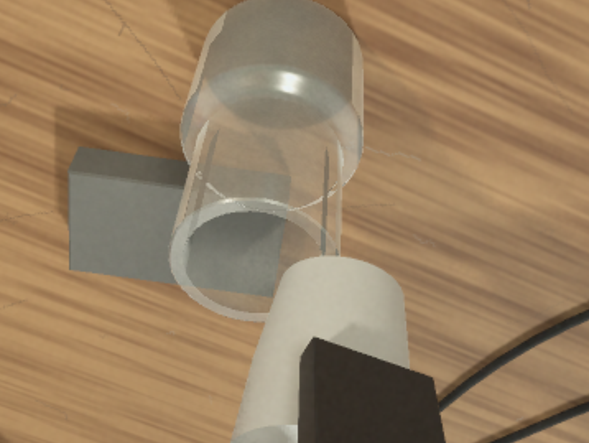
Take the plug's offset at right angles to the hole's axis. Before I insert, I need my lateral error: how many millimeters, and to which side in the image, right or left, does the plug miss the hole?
15.8 mm, right

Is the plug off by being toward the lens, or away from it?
Toward the lens, 2.9 mm.

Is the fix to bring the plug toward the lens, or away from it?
Away from the lens, 2.9 mm.

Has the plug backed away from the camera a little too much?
No

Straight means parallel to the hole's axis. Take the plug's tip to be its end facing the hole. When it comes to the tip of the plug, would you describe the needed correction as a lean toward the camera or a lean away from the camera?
Away

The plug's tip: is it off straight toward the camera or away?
Toward, by 10°.

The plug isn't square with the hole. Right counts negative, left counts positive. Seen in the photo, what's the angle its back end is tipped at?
5°
